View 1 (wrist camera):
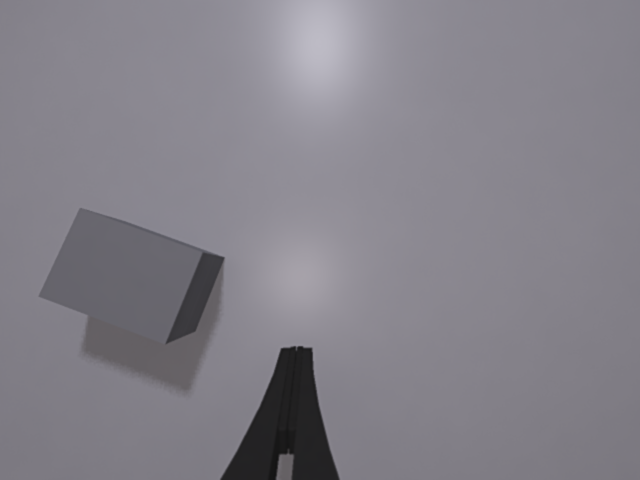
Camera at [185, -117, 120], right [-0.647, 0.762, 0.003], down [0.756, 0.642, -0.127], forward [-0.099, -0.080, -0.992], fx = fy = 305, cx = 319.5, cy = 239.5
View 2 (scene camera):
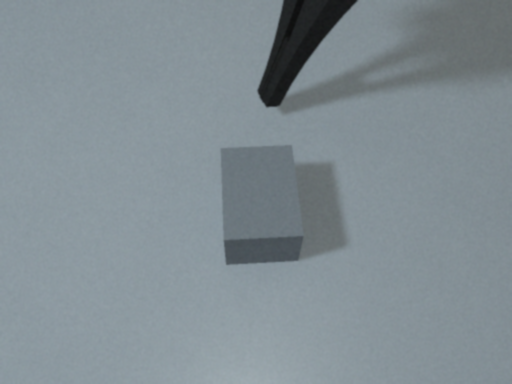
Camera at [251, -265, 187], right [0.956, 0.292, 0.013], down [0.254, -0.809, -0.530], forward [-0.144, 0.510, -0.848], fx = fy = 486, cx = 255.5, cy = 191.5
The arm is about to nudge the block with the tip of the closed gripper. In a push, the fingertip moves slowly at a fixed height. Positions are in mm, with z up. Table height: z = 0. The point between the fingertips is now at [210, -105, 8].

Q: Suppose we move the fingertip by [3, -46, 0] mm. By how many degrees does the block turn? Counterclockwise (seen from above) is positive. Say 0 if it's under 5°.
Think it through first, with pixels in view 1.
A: The push goes from [297, 355] to [197, 277].
In view 1, it goes mostly left.
The center of mass is at [142, 274]. Projected to the push's height, it's at [147, 274].
The push's line passes above the center of mass.
Pushing left, above the center of mass, turns it counterclockwise.
Answer: 8

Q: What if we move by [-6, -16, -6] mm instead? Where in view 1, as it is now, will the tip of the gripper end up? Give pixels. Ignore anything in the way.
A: [277, 310]

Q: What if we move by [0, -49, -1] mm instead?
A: [197, 265]

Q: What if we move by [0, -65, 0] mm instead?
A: [164, 237]
